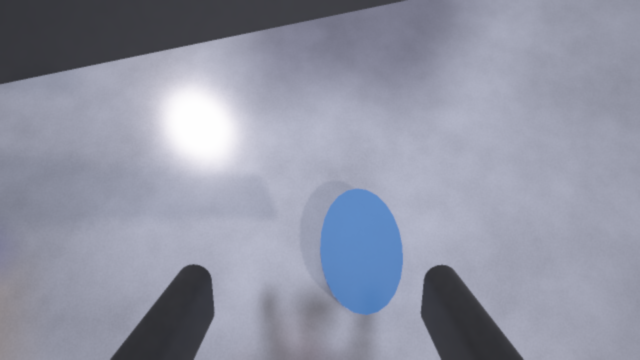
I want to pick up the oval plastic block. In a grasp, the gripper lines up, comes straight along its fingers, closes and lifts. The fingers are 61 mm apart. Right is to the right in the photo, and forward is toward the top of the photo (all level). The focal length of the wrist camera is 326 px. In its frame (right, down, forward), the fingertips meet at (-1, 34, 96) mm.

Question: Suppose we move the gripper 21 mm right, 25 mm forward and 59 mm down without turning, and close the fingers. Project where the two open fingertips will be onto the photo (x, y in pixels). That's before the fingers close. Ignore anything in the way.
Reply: (299, 242) and (423, 243)

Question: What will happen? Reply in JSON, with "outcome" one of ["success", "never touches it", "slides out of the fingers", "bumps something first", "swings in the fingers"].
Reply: {"outcome": "success"}

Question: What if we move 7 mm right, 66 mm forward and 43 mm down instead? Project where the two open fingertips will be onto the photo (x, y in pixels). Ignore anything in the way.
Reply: (270, 153) and (395, 154)

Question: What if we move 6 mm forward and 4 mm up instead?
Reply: (212, 271) and (422, 271)

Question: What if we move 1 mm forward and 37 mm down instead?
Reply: (242, 294) and (394, 294)

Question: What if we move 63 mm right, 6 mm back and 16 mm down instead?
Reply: (414, 314) and (595, 314)

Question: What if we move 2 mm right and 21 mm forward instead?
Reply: (228, 222) and (420, 223)

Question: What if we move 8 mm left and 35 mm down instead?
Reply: (220, 296) and (373, 296)

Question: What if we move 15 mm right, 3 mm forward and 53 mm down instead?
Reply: (282, 289) and (417, 289)

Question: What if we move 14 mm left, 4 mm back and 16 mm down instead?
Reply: (186, 306) and (366, 306)
